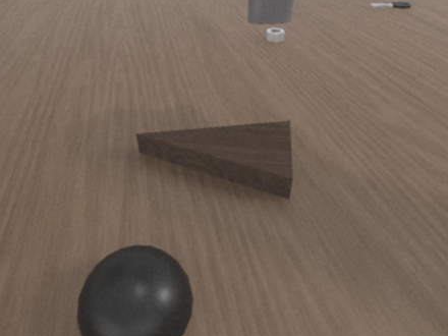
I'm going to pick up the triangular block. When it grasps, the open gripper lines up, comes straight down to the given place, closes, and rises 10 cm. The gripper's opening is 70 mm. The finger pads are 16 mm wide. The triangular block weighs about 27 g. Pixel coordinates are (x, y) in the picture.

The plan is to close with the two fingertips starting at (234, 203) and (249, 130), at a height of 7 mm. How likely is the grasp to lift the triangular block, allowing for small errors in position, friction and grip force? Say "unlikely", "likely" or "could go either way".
likely
